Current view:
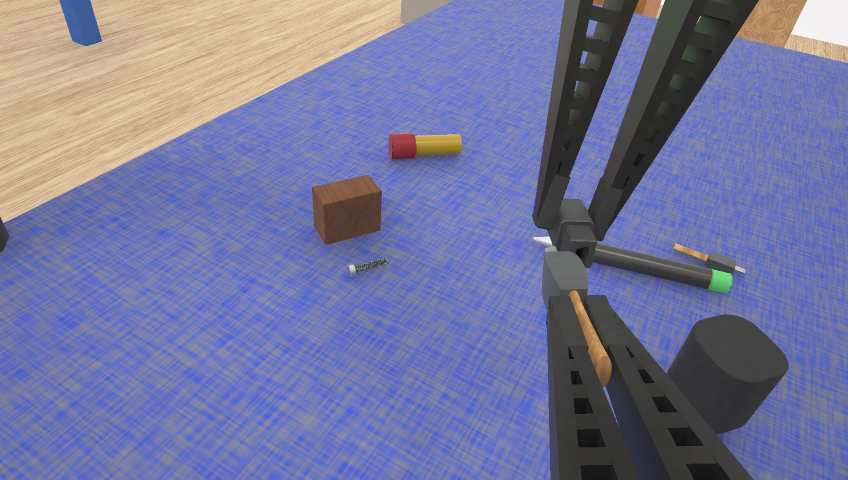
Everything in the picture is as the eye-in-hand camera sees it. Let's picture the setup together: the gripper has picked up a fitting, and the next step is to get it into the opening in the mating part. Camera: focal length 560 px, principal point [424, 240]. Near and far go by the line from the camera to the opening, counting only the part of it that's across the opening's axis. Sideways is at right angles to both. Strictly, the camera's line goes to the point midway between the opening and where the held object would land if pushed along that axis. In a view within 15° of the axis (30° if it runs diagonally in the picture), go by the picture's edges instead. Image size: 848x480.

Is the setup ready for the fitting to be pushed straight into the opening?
No. Tilt the fitting's tail end 3° to the left and 5° away from the viewer, pivoting on its leading end. Turn it 4° clockwise, as seen from its tail end. Shift the fitting 8.3 mm to the right and 4.6 mm away from the viewer. Then guide it straight in.
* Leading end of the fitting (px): [549, 253]
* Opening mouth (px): [581, 254]
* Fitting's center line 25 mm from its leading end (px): [569, 298]
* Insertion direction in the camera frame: [0.01, -0.51, 0.86]
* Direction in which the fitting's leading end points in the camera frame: [0.00, -0.43, 0.90]
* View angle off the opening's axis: 35°
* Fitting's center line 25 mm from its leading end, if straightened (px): [567, 306]
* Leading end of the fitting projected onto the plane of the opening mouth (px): [549, 252]
